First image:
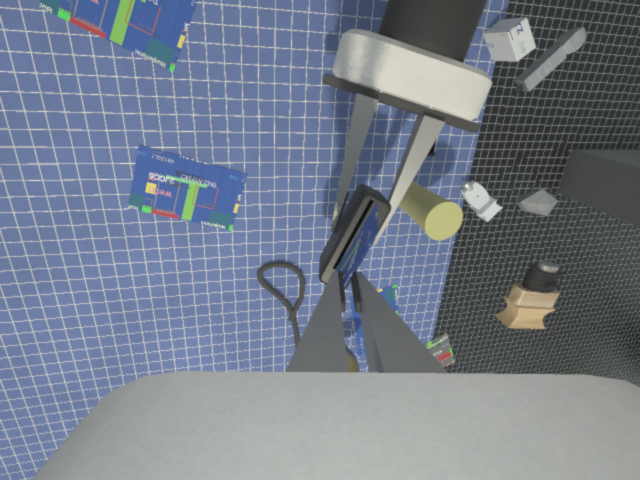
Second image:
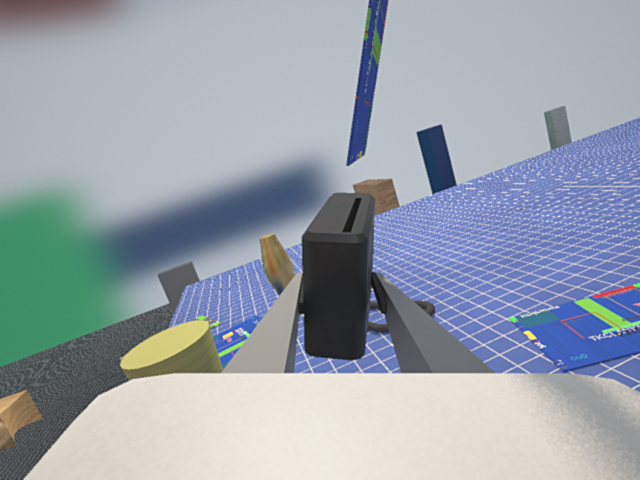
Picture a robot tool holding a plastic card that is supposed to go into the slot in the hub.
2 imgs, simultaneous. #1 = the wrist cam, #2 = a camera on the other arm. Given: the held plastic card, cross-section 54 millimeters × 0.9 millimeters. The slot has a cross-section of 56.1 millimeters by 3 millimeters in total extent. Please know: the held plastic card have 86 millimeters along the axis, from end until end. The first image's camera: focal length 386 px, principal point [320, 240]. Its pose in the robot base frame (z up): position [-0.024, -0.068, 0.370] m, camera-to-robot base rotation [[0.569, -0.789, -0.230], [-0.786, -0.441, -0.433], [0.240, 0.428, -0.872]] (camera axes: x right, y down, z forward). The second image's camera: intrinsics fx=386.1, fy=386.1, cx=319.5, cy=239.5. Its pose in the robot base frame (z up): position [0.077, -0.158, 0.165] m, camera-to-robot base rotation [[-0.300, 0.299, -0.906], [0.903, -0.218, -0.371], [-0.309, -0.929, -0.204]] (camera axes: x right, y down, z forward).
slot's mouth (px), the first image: [352, 235]
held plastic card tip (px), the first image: [355, 239]
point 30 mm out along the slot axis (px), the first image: [355, 247]
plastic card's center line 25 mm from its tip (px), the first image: [352, 249]
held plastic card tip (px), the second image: [357, 159]
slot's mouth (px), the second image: [353, 212]
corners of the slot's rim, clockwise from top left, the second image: [355, 197], [361, 198], [350, 232], [341, 232]
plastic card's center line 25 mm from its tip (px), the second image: [367, 88]
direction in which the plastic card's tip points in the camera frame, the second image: [-0.12, 0.95, 0.30]
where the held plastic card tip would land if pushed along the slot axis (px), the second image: [356, 214]
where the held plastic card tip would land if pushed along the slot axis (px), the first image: [353, 230]
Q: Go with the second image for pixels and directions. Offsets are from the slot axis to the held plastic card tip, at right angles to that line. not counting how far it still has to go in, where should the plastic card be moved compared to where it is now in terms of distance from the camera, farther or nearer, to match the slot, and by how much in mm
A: farther, 3 mm
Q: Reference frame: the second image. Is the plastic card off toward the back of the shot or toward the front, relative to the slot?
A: Toward the front
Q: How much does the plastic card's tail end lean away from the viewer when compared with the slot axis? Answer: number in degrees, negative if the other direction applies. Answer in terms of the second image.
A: +1
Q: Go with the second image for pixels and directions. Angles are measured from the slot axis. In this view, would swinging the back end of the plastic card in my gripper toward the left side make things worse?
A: No
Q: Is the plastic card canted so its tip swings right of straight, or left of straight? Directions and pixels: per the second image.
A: Left
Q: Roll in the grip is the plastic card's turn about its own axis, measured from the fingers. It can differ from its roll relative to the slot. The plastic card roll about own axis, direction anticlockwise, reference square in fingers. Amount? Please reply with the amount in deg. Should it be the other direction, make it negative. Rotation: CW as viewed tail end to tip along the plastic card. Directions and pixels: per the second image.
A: -29
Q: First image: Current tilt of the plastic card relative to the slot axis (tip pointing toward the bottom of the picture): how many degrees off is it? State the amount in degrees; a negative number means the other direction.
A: +2
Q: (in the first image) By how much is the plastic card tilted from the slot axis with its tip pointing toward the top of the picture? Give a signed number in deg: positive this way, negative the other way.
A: -2
